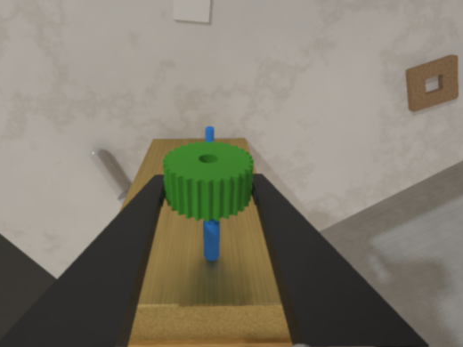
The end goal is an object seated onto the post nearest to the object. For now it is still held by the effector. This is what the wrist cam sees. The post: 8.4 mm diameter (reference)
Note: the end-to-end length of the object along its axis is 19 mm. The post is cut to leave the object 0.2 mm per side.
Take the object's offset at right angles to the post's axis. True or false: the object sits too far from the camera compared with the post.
True
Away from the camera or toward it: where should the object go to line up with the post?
Toward it
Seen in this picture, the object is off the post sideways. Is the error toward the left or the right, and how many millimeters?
Toward the left, 1.3 mm
